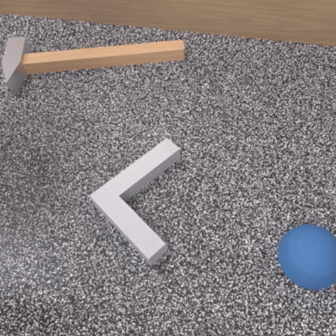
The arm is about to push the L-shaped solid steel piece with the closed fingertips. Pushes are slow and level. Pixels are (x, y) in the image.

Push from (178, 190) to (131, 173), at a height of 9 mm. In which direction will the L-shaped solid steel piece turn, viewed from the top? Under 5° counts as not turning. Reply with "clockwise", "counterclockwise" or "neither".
counterclockwise

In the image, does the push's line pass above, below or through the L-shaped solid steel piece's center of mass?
Above it

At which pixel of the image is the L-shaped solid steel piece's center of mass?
(136, 196)
